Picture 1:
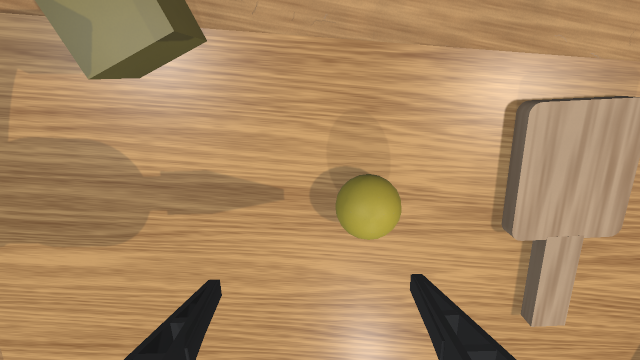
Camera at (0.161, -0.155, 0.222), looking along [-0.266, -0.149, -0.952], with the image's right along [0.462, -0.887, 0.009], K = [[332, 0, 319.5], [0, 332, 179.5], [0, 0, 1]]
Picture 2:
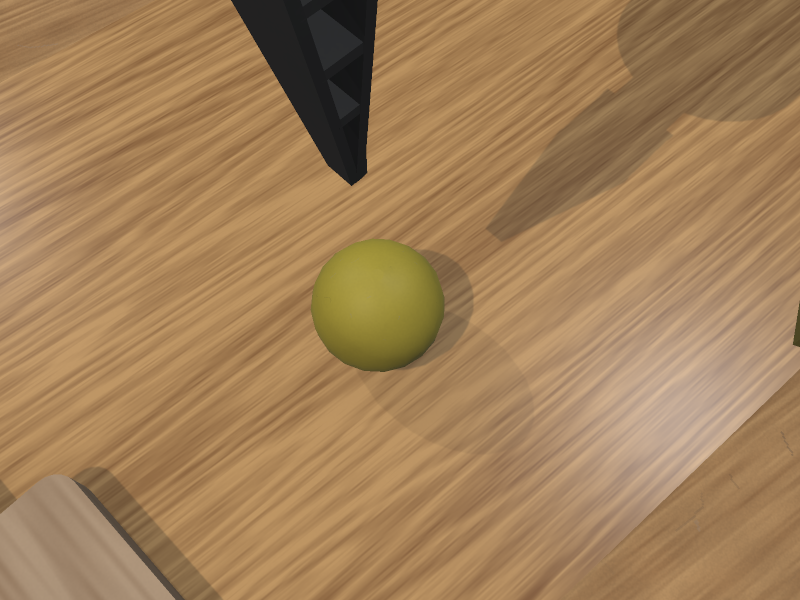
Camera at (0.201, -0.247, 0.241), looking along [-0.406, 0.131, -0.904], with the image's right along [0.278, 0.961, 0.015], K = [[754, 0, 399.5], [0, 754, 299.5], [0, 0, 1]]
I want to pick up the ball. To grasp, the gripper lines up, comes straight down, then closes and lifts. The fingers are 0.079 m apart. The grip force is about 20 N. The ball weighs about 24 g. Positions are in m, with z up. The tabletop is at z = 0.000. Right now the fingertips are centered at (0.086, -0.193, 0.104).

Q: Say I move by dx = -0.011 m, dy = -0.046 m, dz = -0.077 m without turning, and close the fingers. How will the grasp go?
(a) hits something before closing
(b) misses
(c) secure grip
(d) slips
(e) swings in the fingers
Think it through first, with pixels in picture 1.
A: Open fingertips: (310, 256) and (428, 252)
Their height above the table: 0.026 m
Way in: clear.
Between the pads: nothing. They close 0.008 m to the side of it.
Answer: b

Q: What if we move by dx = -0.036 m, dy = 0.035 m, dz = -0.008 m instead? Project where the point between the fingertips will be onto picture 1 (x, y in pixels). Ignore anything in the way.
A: (210, 305)
